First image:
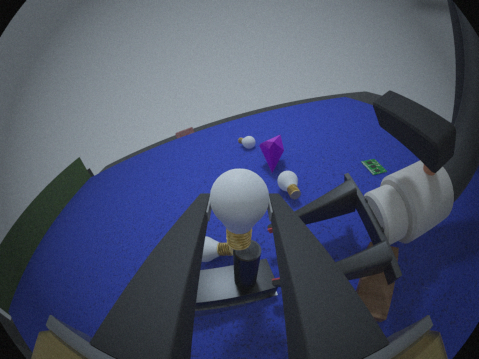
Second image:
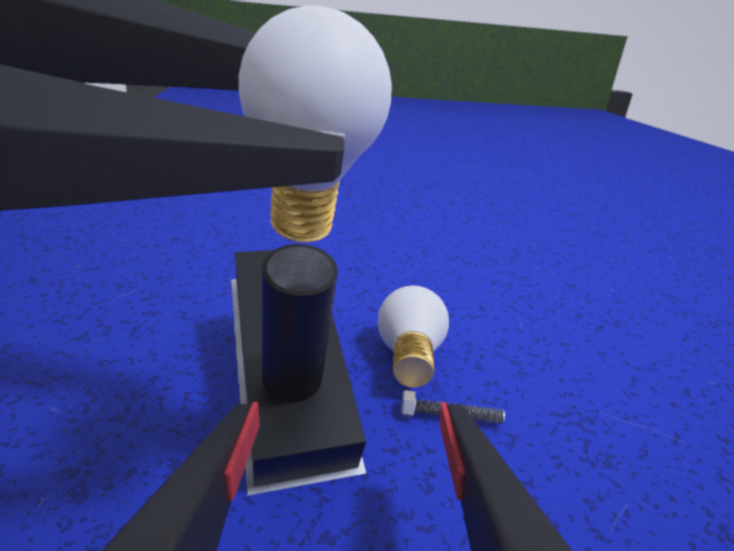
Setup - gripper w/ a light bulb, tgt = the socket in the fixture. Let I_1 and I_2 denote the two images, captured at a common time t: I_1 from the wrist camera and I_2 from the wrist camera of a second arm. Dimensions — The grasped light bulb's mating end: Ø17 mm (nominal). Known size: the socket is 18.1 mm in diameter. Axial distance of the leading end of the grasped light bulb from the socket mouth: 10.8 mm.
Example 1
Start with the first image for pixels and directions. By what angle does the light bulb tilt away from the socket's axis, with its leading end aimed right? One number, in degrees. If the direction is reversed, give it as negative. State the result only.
-1
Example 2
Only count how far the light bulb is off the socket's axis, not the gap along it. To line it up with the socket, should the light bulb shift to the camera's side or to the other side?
the other side
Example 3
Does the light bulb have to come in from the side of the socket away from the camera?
No
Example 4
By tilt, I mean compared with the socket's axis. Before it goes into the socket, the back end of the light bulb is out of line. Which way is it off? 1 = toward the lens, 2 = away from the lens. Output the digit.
2
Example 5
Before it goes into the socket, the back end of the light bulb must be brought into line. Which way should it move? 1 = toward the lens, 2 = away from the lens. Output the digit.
1
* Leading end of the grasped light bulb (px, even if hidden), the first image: (238, 241)
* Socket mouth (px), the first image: (247, 249)
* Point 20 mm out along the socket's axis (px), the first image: (248, 232)
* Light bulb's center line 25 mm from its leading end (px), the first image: (239, 214)
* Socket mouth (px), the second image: (300, 268)
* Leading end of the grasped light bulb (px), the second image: (301, 224)
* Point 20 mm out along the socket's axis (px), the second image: (304, 209)
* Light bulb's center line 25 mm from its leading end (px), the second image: (310, 141)
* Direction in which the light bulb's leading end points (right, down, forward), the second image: [-0.18, 0.71, 0.68]
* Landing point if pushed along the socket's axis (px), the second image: (299, 253)
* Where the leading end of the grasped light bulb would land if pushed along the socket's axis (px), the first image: (238, 250)
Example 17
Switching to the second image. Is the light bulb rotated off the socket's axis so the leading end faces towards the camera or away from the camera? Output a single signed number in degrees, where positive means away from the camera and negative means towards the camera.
1
